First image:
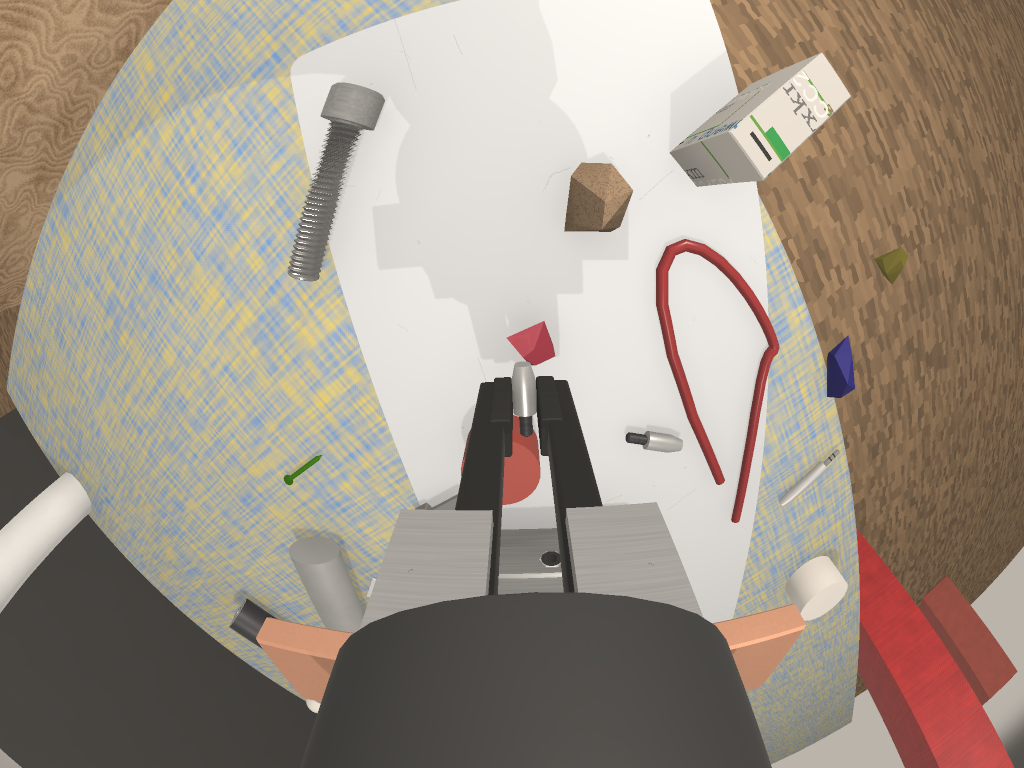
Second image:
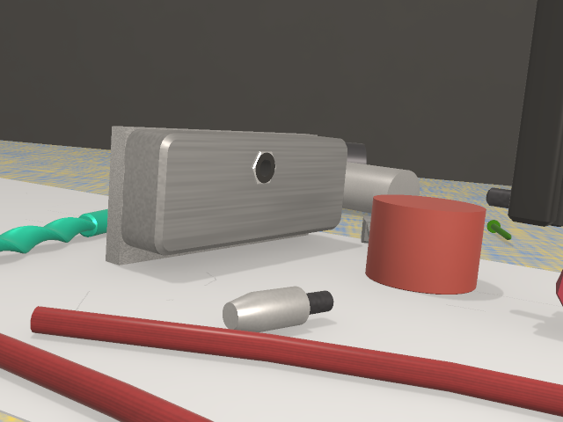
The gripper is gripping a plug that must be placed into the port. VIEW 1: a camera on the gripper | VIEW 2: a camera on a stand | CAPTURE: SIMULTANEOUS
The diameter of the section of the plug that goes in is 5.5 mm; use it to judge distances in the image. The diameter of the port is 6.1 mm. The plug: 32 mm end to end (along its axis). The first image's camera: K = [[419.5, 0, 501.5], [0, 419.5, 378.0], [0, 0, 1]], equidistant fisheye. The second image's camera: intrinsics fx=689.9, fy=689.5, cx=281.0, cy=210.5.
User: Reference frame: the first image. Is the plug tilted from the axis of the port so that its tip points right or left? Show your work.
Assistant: Tip at (526, 434)
30 mm back along its center line: (522, 368)
If it were straight, that would be at (525, 367)
The difference has a component of 2.4 px left
At about 2.54 px/mm, that's 2.4 / 2.54 = 0.9 mm
Its back end leans asin(0.9 / 30) = 2° that way, so its tip points right
Final answer: Right

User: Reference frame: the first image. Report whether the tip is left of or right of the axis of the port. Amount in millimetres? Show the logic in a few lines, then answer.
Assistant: Tip at (526, 434), port at (551, 558)
Gap along the axis ≈ 76.1 mm
Pushed straight in, it lands at (528, 559)
Its miss has a component of 22.8 px left
Scale that way ≈ 1.92 px/mm
Offset = 22.8 / 1.92 = 11.9 mm
Final answer: Left, 11.9 mm
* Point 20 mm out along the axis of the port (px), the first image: (552, 531)
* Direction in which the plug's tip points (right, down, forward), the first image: [0.08, 0.93, 0.37]
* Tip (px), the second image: (488, 196)
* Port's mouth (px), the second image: (265, 167)
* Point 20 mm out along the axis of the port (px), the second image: (312, 175)
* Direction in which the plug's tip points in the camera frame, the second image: [-0.81, -0.15, 0.57]
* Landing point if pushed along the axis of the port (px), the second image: (286, 166)

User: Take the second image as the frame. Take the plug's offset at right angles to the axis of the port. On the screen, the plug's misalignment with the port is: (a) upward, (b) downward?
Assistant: (a) upward

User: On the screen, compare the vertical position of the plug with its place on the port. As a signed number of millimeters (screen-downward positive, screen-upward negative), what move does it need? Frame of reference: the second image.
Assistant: +1.6 mm
